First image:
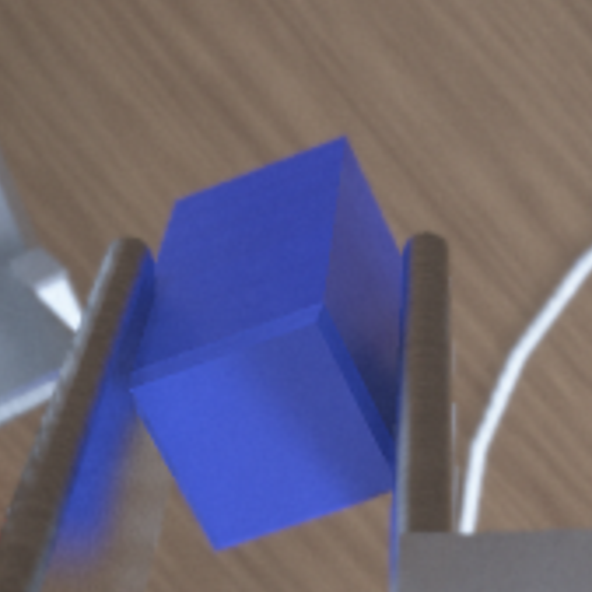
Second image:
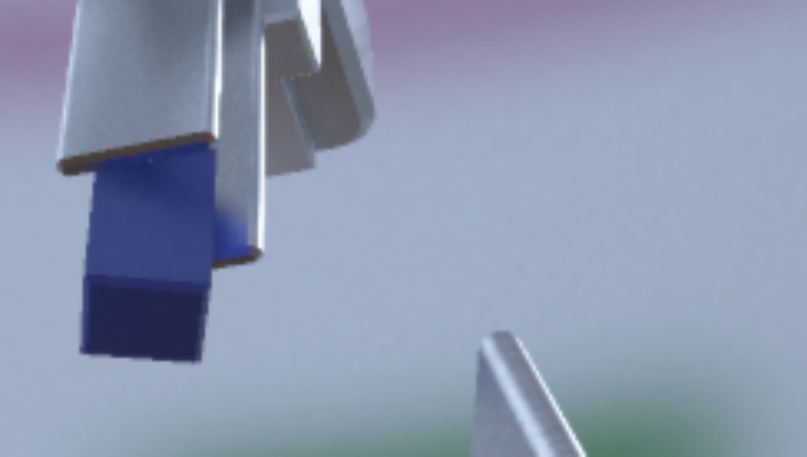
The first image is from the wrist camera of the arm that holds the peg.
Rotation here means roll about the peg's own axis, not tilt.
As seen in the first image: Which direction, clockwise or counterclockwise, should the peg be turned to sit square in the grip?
Clockwise
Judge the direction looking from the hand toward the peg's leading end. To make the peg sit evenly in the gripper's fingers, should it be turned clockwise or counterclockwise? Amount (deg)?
Clockwise, 21 degrees
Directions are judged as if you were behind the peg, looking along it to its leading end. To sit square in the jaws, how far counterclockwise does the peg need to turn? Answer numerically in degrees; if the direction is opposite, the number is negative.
-21
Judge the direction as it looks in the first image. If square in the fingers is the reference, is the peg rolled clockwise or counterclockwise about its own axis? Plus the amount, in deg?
Counterclockwise, 21 degrees
